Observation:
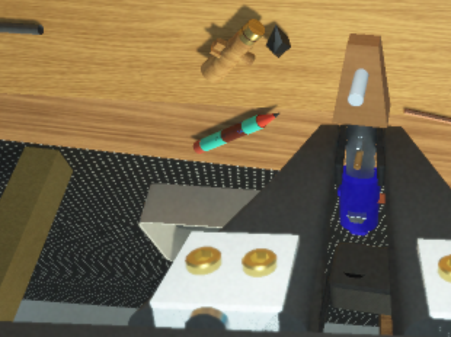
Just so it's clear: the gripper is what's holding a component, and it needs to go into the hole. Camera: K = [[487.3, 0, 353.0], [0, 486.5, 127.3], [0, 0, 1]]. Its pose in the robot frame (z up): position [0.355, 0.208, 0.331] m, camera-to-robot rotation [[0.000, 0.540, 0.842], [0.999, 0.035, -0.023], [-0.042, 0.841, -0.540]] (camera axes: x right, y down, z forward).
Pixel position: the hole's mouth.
(353, 275)
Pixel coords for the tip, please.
(358, 234)
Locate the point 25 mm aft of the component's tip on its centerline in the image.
(359, 184)
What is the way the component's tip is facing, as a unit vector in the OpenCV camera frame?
[-0.01, 0.76, 0.65]
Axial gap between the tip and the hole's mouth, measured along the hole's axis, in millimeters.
27.0 mm
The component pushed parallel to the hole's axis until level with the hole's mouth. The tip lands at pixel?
(357, 277)
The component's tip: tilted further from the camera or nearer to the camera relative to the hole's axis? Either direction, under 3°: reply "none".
none
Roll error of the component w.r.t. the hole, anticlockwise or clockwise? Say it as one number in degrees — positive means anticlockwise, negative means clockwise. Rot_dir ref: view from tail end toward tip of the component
-0.1
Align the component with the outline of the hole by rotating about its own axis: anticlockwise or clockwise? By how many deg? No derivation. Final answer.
0.1° anticlockwise
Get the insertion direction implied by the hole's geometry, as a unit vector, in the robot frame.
[0.96, 0.00, 0.29]
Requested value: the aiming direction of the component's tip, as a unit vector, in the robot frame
[0.96, 0.00, 0.29]
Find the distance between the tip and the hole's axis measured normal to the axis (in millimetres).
1.5
